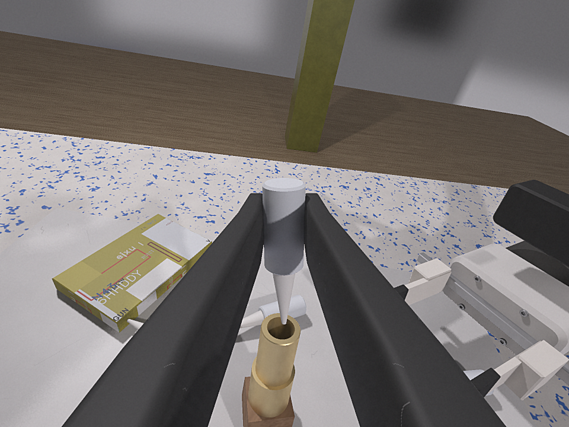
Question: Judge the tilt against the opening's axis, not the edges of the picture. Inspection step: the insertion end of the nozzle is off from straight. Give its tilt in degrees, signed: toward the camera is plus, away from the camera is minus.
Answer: 5°

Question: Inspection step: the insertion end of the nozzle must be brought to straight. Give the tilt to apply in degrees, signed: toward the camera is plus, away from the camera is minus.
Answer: -5°

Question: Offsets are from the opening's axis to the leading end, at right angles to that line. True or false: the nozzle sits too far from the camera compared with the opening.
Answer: False

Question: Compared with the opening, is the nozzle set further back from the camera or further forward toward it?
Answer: Further forward

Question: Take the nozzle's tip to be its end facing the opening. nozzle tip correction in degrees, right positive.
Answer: -8

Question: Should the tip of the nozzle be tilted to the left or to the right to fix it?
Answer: The tip should be tilted to the left.

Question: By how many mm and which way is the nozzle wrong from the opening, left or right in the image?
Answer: 1.0 mm right

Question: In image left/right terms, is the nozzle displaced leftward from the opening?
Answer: No
